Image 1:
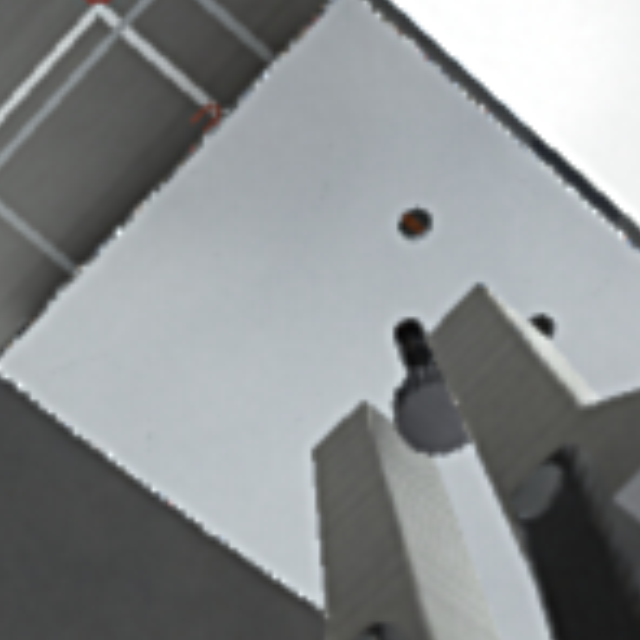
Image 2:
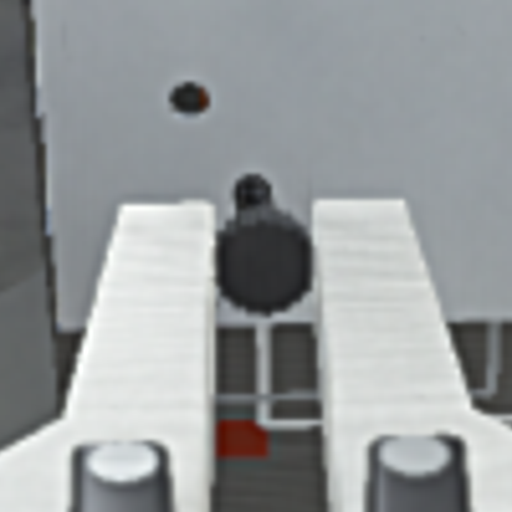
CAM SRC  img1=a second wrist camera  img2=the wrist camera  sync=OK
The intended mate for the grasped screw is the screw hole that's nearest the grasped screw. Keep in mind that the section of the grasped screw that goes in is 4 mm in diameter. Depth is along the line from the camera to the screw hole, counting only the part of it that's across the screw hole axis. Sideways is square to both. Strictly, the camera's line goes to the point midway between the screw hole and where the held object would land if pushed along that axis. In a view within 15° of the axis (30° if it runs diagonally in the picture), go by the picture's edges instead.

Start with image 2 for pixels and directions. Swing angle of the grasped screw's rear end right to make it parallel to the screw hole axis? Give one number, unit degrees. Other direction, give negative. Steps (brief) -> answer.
Tip at [252, 190]
20 mm back along its center line: [264, 266]
If it were straight, that would be at [252, 271]
The difference has a component of 11.1 px right
At about 10.93 px/mm, that's 11.1 / 10.93 = 1.0 mm
Its rear end leans asin(1.0 / 20) = 3° that way, so its tip points left
Answer: -3
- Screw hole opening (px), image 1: [415, 224]
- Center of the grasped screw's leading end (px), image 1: [408, 331]
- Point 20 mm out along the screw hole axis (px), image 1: [447, 277]
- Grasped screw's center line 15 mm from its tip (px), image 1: [431, 392]
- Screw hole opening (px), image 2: [189, 101]
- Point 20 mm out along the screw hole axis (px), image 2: [183, 161]
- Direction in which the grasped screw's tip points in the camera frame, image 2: [-0.05, -0.49, 0.87]
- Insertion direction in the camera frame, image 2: [0.00, -0.51, 0.86]
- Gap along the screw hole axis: 25.7 mm
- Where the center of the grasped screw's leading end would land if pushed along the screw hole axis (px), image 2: [251, 110]
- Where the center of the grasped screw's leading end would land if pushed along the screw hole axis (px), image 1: [372, 256]
